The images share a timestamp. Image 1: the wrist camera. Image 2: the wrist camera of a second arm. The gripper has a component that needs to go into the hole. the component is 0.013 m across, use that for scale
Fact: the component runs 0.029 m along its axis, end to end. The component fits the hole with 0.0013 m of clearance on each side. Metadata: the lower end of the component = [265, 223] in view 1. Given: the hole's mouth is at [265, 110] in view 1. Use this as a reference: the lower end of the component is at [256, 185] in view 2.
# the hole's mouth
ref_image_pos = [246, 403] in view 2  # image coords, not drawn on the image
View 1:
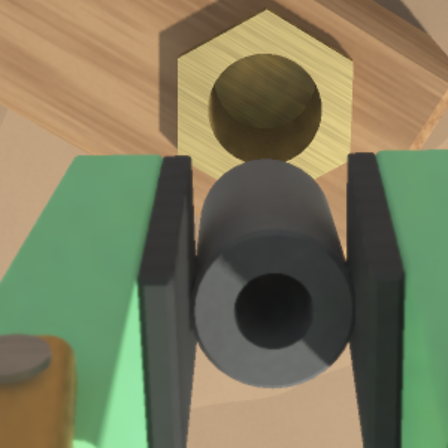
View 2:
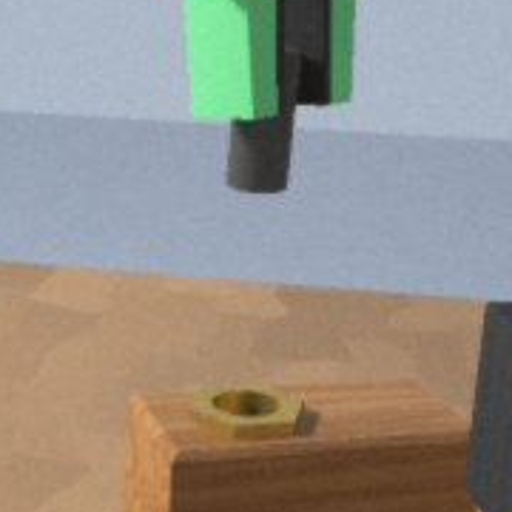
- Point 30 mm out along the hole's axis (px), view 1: [265, 163]
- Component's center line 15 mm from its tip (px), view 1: [269, 264]
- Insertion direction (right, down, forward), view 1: [-0.04, -0.28, 0.96]
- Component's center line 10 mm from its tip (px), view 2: [260, 138]
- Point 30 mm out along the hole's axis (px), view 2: [255, 275]
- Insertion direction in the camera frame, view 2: [-0.02, 0.94, 0.35]
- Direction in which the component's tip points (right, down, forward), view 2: [-0.03, 0.92, 0.40]
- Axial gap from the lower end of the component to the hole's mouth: 50 mm
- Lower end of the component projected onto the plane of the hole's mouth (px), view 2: [242, 401]
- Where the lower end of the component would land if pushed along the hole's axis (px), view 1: [265, 119]
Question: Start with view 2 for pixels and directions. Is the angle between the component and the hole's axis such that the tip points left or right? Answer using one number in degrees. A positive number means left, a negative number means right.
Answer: 1
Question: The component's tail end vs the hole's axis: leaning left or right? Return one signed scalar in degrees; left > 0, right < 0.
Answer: -1
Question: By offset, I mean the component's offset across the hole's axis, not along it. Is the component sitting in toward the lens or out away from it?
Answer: out
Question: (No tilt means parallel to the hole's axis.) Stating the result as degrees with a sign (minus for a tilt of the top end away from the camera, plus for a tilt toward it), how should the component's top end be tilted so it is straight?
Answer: -3°
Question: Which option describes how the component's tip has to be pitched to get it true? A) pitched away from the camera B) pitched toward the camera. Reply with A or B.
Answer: B
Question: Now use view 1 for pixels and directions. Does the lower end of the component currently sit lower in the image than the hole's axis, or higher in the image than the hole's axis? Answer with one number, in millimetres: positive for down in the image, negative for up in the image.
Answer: 1
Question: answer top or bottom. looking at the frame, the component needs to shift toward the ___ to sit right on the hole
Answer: top
